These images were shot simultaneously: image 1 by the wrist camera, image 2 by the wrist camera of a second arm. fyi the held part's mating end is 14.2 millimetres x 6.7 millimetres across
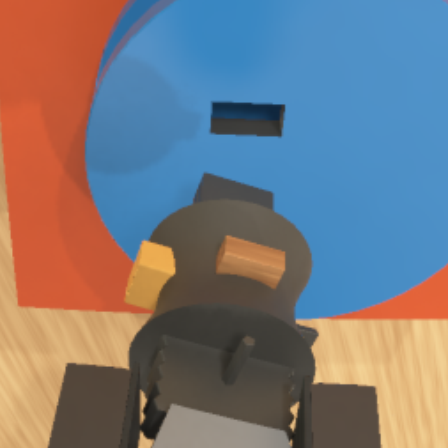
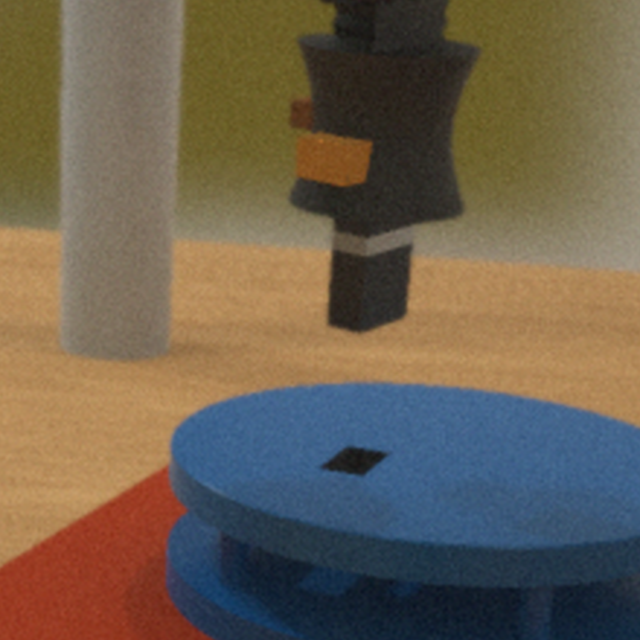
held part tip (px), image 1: (233, 194)
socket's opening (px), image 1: (247, 119)
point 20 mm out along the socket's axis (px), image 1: (250, 173)
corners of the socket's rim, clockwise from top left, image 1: (211, 101), (285, 104), (281, 136), (209, 133)
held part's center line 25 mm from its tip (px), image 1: (227, 283)
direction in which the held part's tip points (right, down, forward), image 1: [0.04, -0.54, 0.84]
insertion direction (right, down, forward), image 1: [-0.03, -0.52, 0.85]
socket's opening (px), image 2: (355, 460)
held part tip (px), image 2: (366, 322)
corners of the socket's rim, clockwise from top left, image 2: (317, 468), (347, 445), (390, 453), (363, 476)
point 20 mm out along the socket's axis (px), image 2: (364, 349)
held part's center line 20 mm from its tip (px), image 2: (376, 202)
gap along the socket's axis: 25.6 mm
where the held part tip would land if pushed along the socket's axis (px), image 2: (355, 466)
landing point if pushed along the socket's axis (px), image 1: (230, 123)
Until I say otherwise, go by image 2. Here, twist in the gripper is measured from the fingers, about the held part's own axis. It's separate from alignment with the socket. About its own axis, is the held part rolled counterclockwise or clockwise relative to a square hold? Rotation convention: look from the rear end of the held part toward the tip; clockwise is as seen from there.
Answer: clockwise
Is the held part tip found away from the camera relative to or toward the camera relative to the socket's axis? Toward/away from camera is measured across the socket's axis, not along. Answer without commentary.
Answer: toward
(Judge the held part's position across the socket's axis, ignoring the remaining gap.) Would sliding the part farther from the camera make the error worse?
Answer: No
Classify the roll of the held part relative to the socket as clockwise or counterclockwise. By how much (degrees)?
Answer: 15 degrees clockwise
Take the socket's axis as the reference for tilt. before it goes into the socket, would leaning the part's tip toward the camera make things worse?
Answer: no
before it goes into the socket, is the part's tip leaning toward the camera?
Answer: no
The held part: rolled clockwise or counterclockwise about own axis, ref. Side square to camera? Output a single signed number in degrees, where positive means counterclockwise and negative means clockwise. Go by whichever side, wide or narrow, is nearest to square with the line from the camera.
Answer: -33
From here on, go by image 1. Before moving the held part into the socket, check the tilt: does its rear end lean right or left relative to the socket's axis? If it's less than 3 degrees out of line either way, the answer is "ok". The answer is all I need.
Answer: left
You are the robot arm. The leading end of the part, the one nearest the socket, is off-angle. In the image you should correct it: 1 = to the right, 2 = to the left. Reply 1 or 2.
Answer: 2
